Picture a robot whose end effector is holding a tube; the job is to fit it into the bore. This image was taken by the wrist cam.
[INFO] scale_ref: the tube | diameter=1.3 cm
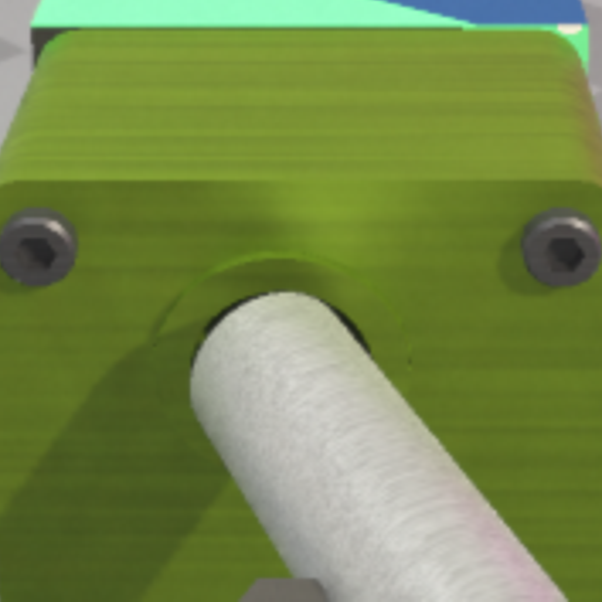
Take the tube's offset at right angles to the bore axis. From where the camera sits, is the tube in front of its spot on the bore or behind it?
in front

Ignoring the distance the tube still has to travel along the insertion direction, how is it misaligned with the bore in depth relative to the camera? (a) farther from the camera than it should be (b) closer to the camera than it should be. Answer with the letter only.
b

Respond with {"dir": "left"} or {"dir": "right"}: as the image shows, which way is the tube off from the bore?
{"dir": "left"}

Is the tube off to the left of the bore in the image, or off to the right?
It's off to the left.

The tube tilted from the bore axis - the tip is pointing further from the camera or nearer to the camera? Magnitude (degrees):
Further, 4°

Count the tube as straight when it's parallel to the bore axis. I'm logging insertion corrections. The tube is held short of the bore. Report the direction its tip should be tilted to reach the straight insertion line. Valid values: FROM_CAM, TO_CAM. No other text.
TO_CAM

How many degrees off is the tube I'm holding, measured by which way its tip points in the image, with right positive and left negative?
-25°

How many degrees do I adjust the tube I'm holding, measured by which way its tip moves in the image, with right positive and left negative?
25°

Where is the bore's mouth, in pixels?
(282, 372)

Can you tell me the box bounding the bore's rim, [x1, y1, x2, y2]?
[190, 292, 373, 449]

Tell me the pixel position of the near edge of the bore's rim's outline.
(288, 291)

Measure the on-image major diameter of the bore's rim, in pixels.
184 px

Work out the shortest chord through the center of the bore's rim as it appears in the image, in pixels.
158 px

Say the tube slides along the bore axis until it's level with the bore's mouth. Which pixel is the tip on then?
(272, 335)

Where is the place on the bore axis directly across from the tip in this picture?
(279, 407)
